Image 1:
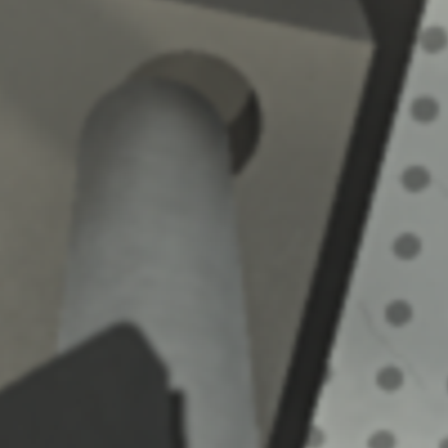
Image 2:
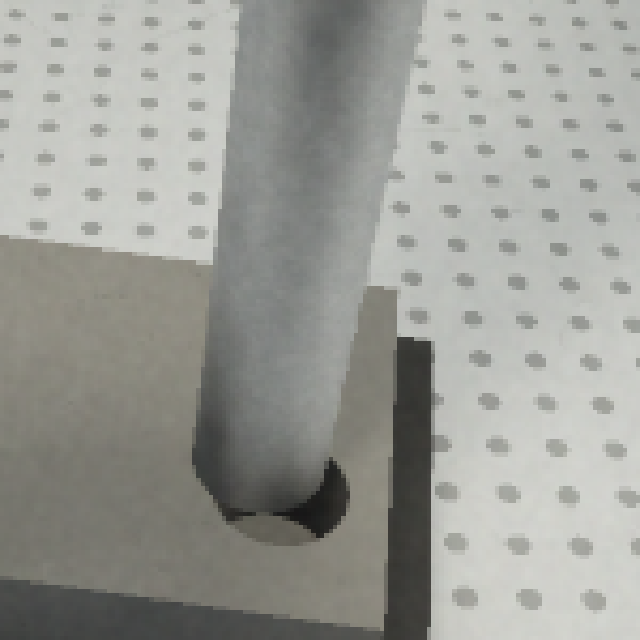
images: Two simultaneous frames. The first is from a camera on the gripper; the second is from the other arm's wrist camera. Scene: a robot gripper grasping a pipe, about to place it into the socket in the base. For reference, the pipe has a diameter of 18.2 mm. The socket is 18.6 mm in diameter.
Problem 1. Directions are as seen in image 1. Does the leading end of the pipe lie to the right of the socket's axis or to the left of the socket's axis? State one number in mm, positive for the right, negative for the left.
-4
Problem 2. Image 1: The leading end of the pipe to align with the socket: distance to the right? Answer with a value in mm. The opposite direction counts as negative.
4
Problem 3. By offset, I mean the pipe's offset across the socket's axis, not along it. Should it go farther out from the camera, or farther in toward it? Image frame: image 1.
Farther in toward the camera, 3 mm.
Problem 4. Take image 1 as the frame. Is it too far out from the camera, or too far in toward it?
Too far out from the camera, 3 mm.
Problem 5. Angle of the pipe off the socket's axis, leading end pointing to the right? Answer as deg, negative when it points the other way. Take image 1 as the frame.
0
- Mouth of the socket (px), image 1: (185, 122)
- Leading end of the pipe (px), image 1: (153, 148)
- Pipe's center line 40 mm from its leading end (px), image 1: (153, 293)
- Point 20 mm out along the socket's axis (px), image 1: (189, 188)
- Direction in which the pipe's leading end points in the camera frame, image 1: [-0.01, -0.23, 0.97]
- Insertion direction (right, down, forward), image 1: [-0.02, -0.24, 0.97]
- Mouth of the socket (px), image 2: (280, 489)
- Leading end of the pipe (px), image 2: (258, 459)
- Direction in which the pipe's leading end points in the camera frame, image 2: [-0.09, 0.70, 0.71]
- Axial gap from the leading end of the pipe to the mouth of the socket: 2 mm
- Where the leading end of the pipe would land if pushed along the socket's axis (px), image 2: (257, 467)
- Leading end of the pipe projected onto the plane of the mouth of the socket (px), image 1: (153, 143)
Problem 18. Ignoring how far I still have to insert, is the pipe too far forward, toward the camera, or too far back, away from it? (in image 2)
It's too far back.
